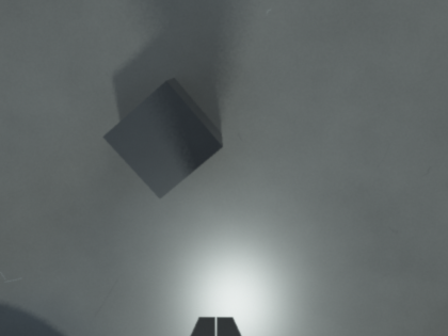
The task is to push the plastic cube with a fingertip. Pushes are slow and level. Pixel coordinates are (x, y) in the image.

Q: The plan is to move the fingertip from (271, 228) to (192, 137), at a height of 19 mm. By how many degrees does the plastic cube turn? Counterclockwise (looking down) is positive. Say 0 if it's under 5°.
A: 26
